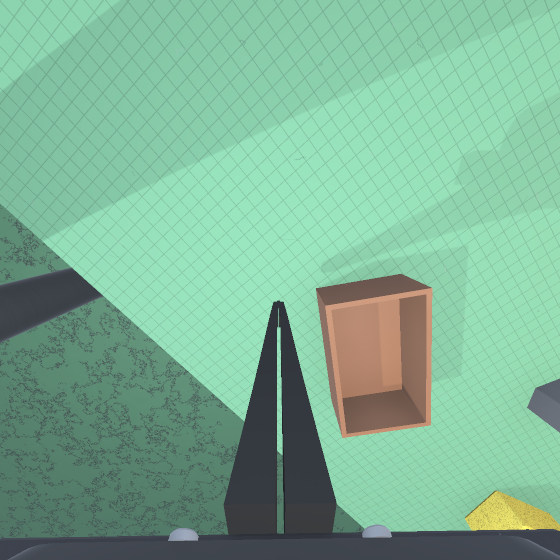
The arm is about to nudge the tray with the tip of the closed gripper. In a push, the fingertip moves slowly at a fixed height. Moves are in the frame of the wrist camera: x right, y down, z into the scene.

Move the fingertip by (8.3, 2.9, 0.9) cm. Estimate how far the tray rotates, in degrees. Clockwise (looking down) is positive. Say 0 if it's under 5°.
26

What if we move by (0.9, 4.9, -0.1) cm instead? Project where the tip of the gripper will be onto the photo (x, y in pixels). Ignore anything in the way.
(290, 373)

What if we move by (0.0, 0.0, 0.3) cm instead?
(278, 305)

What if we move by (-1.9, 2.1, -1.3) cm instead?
(250, 338)
